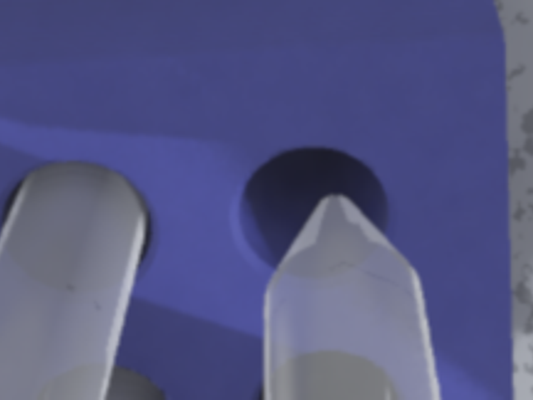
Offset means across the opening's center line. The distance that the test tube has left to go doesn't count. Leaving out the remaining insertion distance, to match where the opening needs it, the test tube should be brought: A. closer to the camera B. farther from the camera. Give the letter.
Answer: B

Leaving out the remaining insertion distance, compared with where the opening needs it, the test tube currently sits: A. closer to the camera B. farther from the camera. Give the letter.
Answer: A

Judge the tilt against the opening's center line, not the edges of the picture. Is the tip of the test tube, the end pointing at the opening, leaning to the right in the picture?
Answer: No

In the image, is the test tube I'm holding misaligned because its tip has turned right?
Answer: No

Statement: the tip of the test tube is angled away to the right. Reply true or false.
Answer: false

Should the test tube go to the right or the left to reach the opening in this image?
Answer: The left

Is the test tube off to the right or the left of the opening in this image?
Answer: The right

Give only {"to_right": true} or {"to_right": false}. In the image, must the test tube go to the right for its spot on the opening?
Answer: {"to_right": false}

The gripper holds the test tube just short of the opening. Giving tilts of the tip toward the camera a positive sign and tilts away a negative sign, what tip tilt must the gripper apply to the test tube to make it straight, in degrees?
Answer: -5°
